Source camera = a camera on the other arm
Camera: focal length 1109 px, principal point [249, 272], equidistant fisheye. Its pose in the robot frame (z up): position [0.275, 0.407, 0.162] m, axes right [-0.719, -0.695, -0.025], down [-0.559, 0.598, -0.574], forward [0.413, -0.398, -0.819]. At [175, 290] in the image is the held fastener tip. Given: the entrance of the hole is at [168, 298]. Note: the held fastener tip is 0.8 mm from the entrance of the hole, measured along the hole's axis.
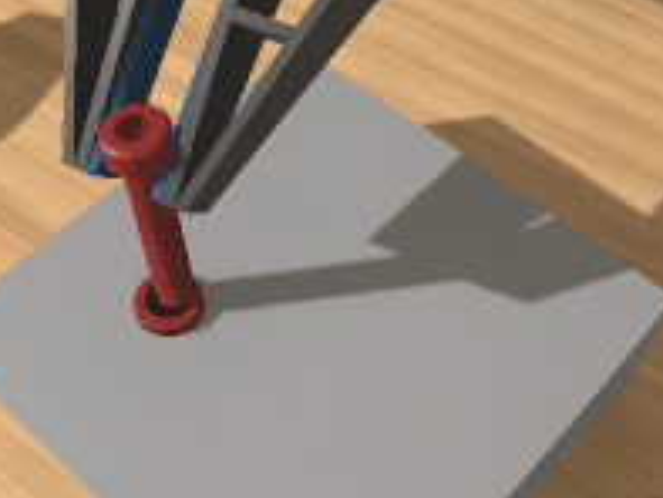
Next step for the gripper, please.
Swing the held fastener's top 4 degrees right, pivoting on its leading end. Move the held fastener 1 mm left and 1 mm toward the camera. Then push it straight in.
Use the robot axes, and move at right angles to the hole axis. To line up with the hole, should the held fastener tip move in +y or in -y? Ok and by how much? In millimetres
+y, 1 mm
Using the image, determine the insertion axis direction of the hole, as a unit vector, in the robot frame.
[0.00, 0.00, -1.00]
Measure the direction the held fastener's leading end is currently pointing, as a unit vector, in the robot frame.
[-0.06, -0.04, -1.00]
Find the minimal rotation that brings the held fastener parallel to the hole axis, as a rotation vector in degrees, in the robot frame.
[2, -4, 0]
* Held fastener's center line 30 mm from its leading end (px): [140, 153]
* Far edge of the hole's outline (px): [165, 279]
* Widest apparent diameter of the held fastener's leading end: 40 px
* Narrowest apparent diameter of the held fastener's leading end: 32 px
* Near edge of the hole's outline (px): [171, 318]
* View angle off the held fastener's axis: 36 degrees
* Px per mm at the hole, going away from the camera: 5.7
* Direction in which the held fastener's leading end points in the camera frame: [0.10, 0.58, 0.81]
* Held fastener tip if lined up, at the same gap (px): [167, 295]
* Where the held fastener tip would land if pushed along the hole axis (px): [176, 293]
